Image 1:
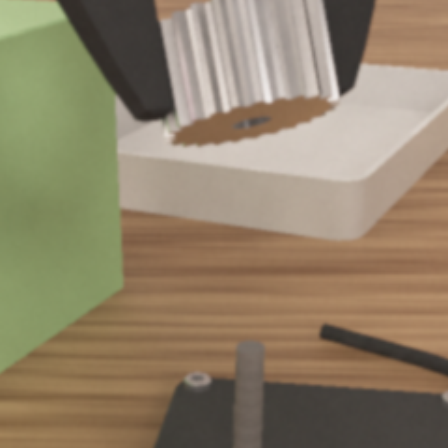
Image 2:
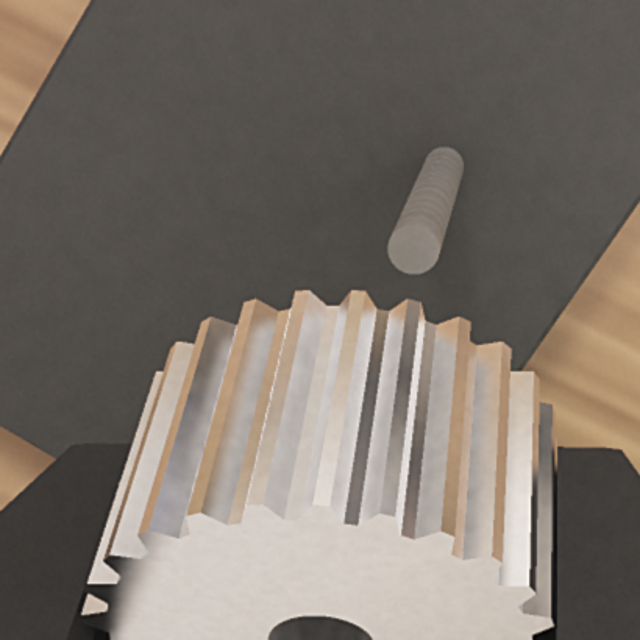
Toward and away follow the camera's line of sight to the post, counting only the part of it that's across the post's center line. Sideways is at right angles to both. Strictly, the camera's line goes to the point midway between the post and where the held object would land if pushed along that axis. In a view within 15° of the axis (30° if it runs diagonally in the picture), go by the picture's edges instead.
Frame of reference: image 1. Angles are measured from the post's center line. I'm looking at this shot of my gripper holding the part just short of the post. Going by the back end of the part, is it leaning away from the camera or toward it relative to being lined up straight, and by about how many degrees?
Away from the camera, 25°
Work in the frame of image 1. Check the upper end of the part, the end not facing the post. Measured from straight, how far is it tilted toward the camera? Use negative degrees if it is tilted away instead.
-25°
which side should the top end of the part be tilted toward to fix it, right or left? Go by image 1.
right
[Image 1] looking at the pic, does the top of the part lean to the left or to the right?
left
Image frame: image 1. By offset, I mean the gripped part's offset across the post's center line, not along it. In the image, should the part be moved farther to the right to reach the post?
Yes
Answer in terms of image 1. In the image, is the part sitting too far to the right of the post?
No
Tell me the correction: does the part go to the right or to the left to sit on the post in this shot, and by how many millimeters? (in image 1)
To the right, 0.9 millimeters
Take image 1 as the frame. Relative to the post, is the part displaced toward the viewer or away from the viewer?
Away from the viewer
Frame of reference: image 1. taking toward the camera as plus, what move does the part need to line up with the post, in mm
+2.3 mm
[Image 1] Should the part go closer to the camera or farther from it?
Closer
